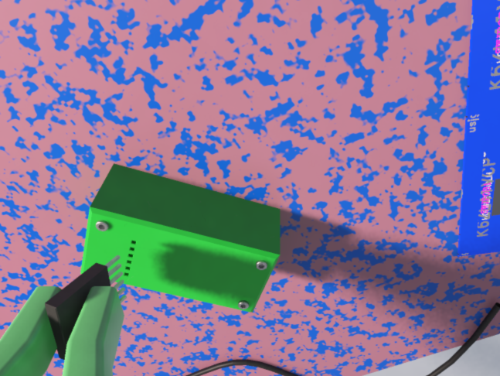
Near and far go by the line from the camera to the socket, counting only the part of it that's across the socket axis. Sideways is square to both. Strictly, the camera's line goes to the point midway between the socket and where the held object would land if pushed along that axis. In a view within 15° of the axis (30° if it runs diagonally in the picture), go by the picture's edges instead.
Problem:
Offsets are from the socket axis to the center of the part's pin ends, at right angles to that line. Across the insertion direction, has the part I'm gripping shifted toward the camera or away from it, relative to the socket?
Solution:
It has shifted toward the camera.
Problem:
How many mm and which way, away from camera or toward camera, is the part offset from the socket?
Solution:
3 mm toward the camera.
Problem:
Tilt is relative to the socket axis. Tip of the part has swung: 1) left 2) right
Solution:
2
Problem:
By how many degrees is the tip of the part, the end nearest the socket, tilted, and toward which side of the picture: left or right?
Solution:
24° to the right
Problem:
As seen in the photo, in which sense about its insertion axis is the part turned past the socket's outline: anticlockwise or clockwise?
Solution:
anticlockwise
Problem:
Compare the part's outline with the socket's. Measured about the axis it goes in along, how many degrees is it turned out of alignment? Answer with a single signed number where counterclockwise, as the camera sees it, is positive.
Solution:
+19 degrees
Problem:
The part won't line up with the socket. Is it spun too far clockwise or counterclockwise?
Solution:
It's spun 19° too far counterclockwise.
